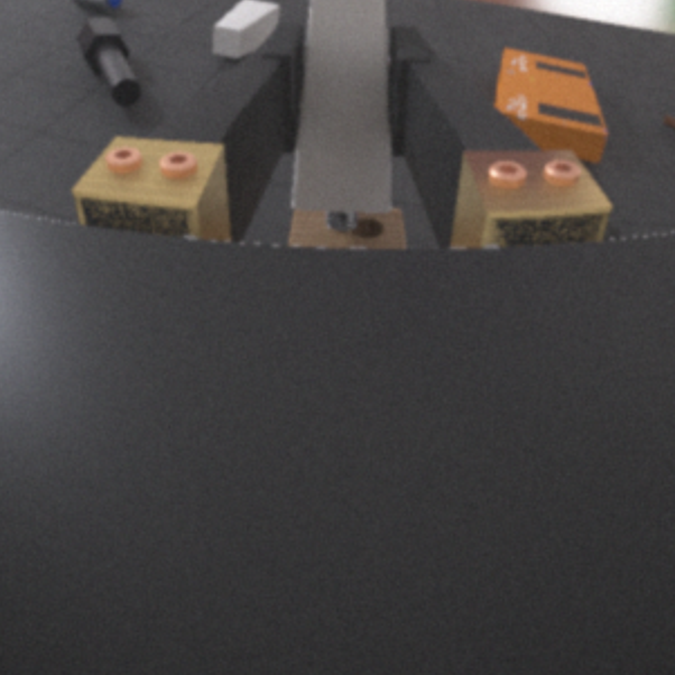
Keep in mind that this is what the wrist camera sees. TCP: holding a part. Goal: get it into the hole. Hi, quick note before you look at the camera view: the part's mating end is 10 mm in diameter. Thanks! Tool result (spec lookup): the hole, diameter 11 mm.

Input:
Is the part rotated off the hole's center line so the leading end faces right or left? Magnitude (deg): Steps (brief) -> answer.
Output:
Leading end at (341, 223)
50 mm back along its center line: (346, 72)
If it were straight, that would be at (346, 72)
The difference has a component of 0.0 px left
At about 3.64 px/mm, that's 0.0 / 3.64 = 0.0 mm
Its tail end leans asin(0.0 / 50) = 0° that way
So: 0°

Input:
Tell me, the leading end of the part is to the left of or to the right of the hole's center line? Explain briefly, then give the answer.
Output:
Leading end at (341, 223), hole at (366, 228)
Gap along the axis ≈ 0.2 mm
Pushed straight in, it lands at (341, 223)
Its miss has a component of 25.7 px left
Scale that way ≈ 3.24 px/mm
Offset = 25.7 / 3.24 = 7.9 mm
So: Left

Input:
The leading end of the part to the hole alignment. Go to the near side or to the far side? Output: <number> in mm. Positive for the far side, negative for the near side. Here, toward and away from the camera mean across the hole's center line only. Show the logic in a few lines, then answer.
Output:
Leading end at (341, 223), hole at (366, 228)
Gap along the axis ≈ 0.2 mm
Pushed straight in, it lands at (341, 223)
Its miss has a component of 3.2 px to the far side
Scale that way ≈ 1.83 px/mm
Offset = 3.2 / 1.83 = 1.7 mm
So: -1.7

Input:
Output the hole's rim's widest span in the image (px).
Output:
36 px

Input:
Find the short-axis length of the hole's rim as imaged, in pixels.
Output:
20 px

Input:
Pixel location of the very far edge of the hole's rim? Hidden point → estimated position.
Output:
(367, 218)

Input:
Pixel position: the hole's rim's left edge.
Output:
(349, 227)

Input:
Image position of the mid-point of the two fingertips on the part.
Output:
(346, 68)
